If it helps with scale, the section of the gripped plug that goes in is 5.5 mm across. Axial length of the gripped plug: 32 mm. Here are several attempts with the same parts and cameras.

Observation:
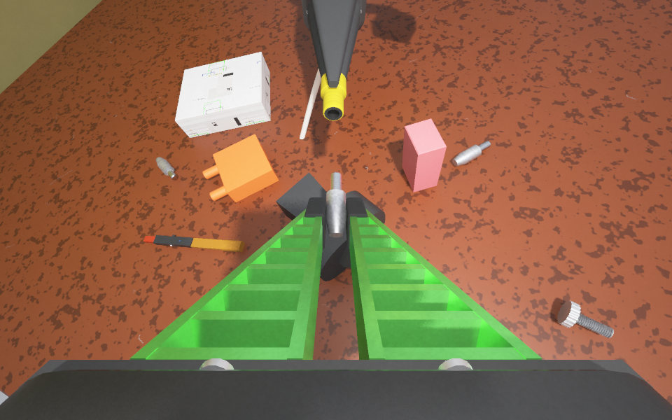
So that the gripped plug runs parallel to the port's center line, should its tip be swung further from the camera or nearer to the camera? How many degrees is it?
0 degrees

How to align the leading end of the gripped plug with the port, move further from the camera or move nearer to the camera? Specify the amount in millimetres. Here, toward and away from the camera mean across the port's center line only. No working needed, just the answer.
9 mm nearer
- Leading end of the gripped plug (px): [336, 174]

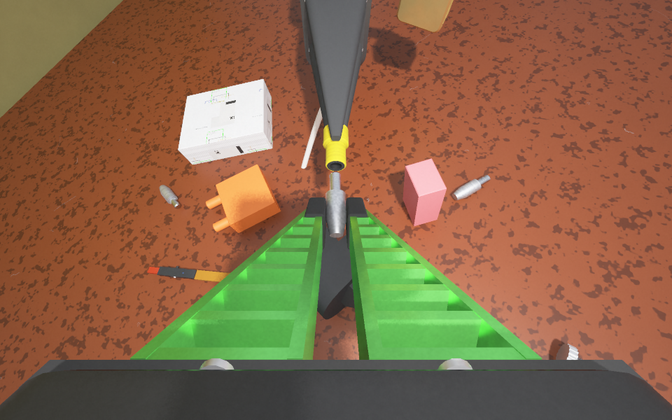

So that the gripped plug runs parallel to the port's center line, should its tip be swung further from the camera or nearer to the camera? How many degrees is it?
1 degree further

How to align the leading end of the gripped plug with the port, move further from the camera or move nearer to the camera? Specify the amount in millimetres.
5 mm further
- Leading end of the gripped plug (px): [335, 173]

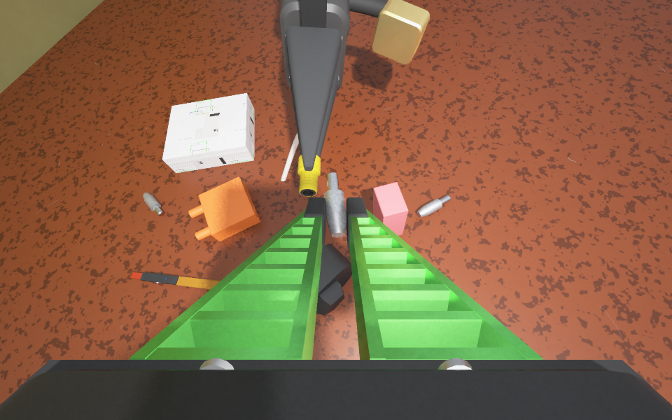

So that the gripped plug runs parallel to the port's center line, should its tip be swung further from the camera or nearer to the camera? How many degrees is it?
1 degree nearer

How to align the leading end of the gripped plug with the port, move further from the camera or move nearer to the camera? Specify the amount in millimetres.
30 mm further
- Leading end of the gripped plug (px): [331, 174]

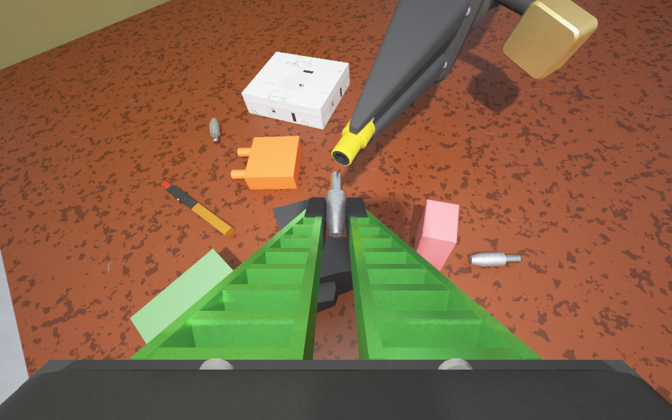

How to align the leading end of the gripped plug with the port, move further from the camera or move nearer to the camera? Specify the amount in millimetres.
8 mm nearer
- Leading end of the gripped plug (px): [335, 174]

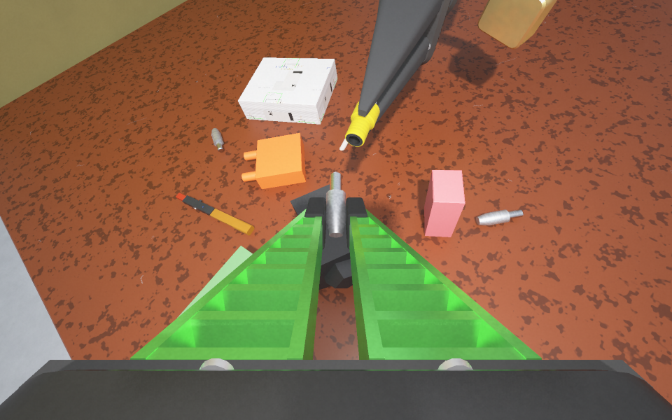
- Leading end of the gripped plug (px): [335, 174]

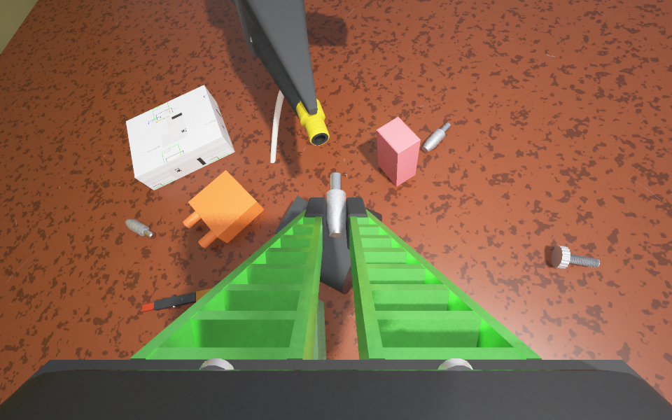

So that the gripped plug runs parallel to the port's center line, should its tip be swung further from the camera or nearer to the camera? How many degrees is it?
4 degrees nearer
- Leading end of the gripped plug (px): [335, 174]

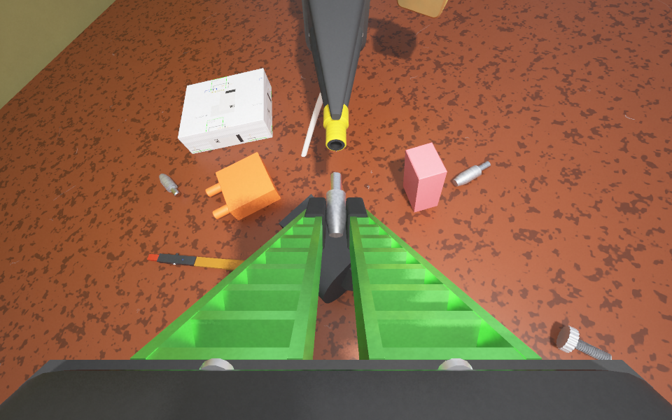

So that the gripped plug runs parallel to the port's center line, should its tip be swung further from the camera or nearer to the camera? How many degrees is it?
0 degrees

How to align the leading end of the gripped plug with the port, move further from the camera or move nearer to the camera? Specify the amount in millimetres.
0 mm
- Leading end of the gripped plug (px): [335, 174]
